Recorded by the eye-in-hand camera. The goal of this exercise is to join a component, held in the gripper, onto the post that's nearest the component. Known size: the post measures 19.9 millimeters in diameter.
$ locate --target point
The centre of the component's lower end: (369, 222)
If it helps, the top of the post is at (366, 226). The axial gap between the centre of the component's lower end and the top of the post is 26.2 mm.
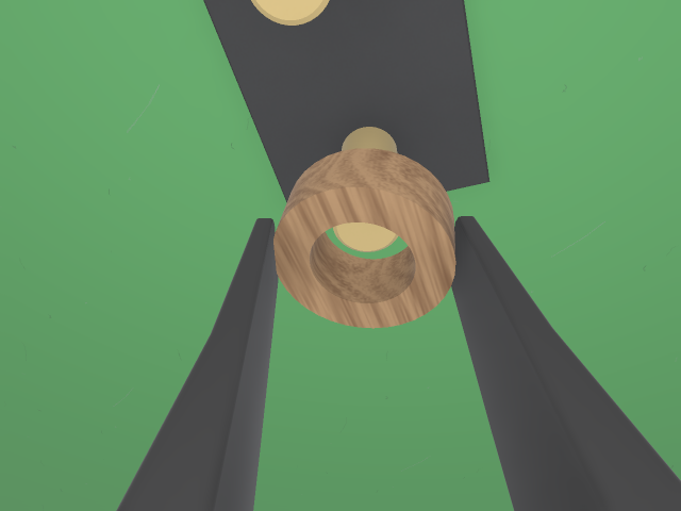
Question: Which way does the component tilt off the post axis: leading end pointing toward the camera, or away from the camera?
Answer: toward

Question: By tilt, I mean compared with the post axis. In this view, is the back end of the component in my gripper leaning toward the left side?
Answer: Yes

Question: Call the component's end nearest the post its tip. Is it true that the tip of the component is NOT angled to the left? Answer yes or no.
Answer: yes

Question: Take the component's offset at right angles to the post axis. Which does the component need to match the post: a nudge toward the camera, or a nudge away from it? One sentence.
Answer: It needs a nudge away from the camera.

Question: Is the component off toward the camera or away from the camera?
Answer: toward the camera

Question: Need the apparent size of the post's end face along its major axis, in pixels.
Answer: 60 px

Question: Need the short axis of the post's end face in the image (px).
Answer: 50 px

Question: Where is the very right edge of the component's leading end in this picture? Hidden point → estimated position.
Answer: (453, 228)

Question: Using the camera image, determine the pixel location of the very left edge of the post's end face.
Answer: (336, 226)

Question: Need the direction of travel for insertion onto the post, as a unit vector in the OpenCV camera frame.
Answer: [0.06, -0.60, 0.80]

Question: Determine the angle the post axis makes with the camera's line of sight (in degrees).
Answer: 34°

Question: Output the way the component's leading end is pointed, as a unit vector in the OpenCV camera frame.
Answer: [0.14, -0.64, 0.76]

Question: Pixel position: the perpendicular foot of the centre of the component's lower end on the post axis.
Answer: (365, 286)

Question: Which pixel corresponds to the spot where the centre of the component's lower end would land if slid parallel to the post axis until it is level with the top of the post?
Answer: (370, 167)
